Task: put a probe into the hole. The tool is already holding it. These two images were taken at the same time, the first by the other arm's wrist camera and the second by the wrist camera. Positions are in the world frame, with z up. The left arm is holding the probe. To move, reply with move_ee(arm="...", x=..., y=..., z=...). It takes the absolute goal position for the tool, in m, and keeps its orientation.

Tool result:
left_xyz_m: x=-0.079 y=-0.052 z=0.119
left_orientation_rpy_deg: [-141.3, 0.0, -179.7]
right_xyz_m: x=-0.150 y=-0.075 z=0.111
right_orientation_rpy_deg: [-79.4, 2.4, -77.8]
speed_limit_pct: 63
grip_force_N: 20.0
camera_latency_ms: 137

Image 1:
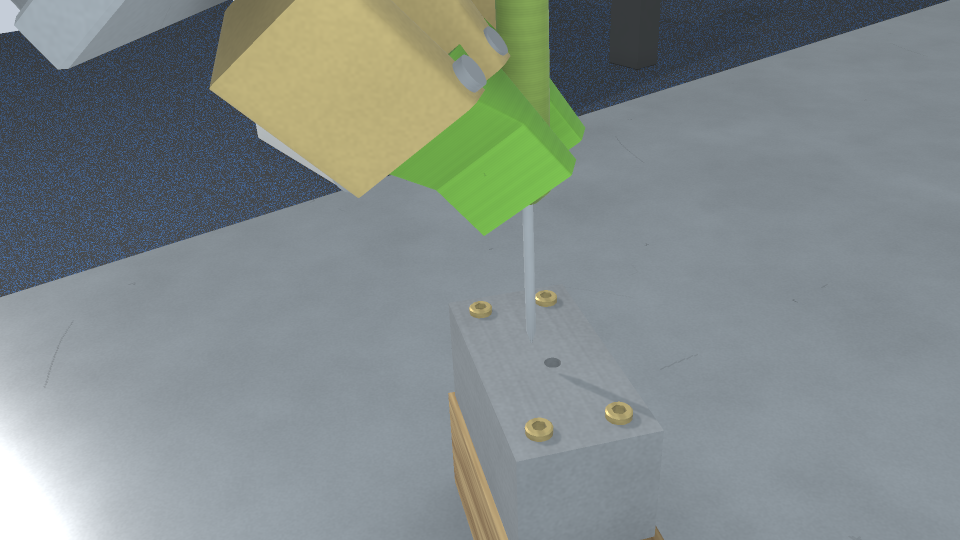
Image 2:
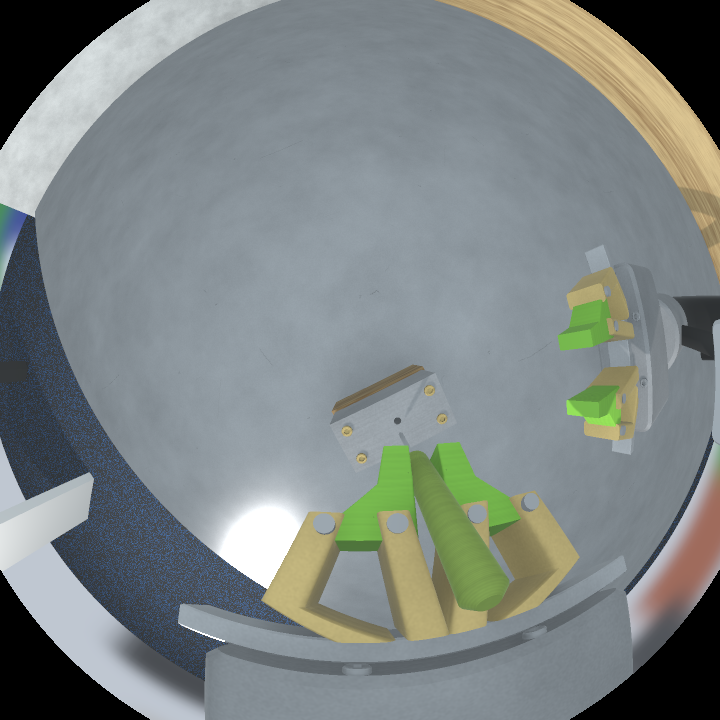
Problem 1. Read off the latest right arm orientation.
[-79.4, 2.4, -77.8]
